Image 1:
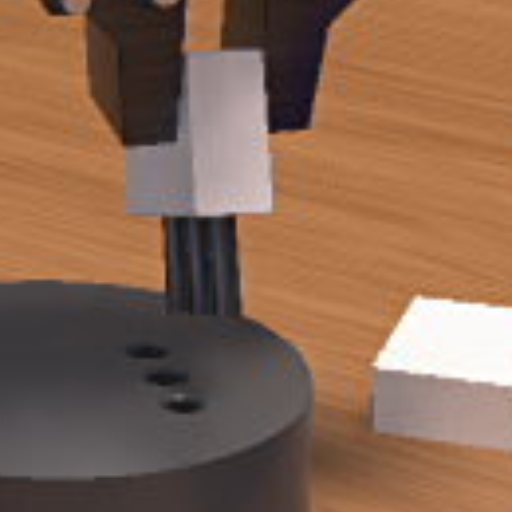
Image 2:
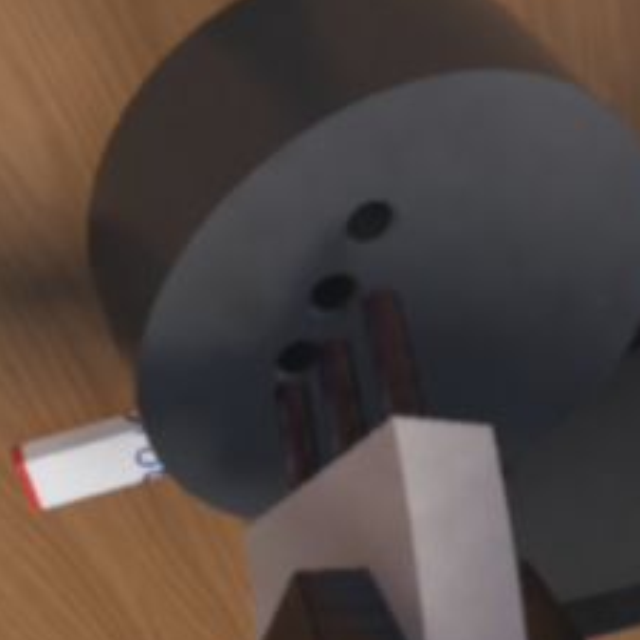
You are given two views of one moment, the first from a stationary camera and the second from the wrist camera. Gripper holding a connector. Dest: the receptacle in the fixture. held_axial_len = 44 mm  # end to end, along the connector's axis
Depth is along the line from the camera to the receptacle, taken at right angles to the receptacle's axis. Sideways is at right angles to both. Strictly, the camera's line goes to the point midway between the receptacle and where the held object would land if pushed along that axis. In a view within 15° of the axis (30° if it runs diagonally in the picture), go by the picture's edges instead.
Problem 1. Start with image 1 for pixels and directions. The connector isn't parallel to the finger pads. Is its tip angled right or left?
Left

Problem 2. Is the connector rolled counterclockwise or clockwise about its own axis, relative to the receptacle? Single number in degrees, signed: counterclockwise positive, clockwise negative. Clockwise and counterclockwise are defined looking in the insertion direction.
+4

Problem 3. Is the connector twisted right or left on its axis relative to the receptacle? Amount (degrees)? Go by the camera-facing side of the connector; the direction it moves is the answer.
4° right

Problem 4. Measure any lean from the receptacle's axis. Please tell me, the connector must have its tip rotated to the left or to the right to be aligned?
To the left.

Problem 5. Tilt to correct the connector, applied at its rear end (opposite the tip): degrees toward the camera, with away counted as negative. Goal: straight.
19°

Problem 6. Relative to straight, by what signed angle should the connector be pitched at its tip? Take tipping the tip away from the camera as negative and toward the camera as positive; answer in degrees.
-19°

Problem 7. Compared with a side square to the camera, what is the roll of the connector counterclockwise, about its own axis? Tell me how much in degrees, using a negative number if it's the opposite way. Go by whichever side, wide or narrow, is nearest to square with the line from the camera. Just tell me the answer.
+19

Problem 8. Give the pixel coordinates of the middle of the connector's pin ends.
(204, 313)

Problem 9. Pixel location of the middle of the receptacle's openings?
(164, 376)

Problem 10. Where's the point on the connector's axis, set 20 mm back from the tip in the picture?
(196, 197)

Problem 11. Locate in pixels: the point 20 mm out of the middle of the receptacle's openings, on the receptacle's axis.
(165, 267)

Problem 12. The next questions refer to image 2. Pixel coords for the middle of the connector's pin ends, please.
(332, 347)

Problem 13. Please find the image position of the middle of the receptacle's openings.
(334, 296)

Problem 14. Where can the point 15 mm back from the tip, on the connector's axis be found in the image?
(353, 465)

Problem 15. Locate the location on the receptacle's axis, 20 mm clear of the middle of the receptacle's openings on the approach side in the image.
(393, 410)

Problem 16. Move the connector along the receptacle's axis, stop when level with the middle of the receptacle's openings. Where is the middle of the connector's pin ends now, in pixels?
(299, 282)

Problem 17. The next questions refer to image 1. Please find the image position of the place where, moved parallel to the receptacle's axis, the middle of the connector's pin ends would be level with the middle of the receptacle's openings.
(203, 376)
